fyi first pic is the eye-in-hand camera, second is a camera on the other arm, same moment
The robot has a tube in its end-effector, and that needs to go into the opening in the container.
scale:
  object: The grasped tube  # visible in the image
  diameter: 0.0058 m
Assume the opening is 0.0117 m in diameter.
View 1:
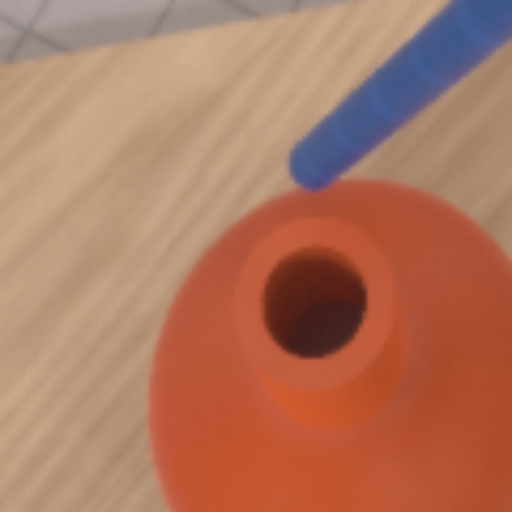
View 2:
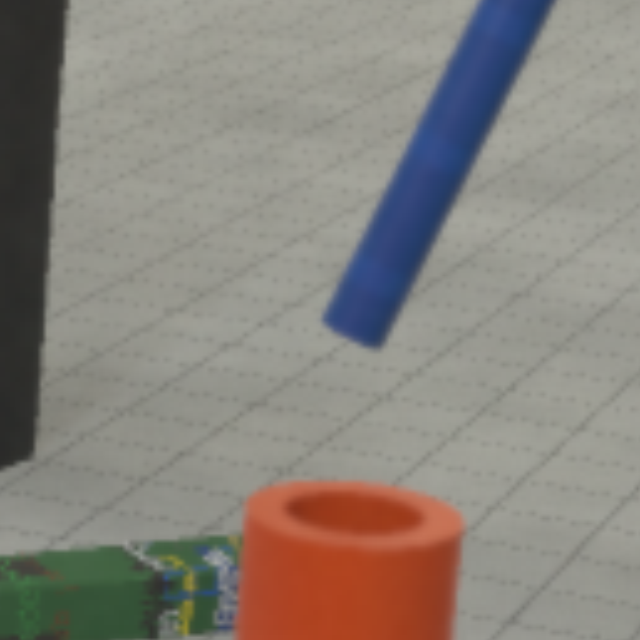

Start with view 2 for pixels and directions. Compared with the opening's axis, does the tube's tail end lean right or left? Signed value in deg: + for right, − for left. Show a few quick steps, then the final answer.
Leading end at (351, 334)
20 mm back along its center line: (456, 123)
If it were straight, that would be at (370, 102)
The difference has a component of 87.2 px right
At about 12.02 px/mm, that's 87.2 / 12.02 = 7.3 mm
Its tail end leans asin(7.3 / 20) = 21° that way, so its leading end points left
So: +21
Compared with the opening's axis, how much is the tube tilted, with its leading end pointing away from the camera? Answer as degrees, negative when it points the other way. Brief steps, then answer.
If it were straight, the tube would be seen about 76° from end-on
It's seen about 79° from end-on
Its tail end leans 79 - 76 = 3° farther from the camera, so its leading end points closer to the camera
So: -3
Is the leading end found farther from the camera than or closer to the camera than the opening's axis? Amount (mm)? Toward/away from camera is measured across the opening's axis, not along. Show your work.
View 2: leading end at (351, 334), opening at (354, 513)
View 1: leading end at (313, 163), opening at (314, 301)
Let g be the gap along the axis, d the offset away from view 2's camera, and s the offset to the right in view 2
s ≈ -1.5 mm
In view 2 it looks 15.1 mm out along the axis: 0.95 g + 0.3 d = 15.1
In view 1 it looks 12.6 mm out along the axis: 0.21 g + 0.79 d - 0.57 s = 12.6
Solving: g = 12.2 mm, d = 11.6 mm
So: 11.6 mm farther
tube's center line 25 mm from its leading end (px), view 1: (386, 100)
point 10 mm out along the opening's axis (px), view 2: (364, 396)
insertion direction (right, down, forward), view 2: [-0.06, 0.97, 0.25]
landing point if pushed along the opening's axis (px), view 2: (340, 471)
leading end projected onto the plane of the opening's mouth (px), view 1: (322, 192)
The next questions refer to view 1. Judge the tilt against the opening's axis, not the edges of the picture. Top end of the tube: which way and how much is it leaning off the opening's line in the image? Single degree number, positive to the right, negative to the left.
21°
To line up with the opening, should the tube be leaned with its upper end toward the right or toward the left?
Its upper end should be leaned toward the left.
